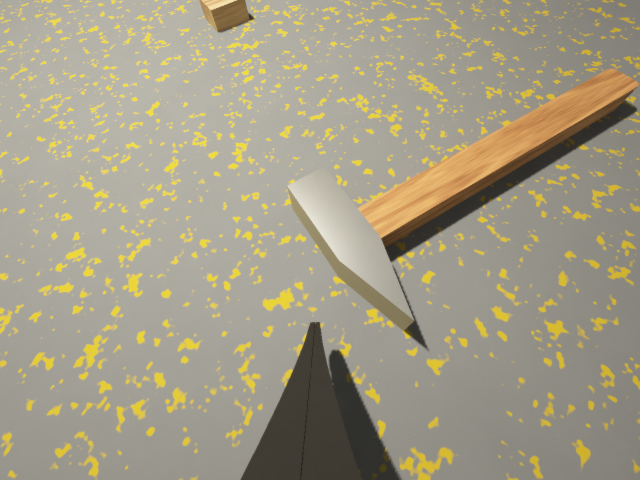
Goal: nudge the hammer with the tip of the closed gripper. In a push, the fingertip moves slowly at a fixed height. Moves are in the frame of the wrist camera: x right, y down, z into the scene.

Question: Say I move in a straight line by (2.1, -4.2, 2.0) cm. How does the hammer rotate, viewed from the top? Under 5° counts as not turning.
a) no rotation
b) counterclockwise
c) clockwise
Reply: a

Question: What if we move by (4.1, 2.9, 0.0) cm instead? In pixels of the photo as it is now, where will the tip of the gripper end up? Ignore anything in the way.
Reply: (395, 384)

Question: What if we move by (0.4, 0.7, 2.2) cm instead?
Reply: (323, 329)

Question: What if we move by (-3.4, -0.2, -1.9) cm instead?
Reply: (239, 336)
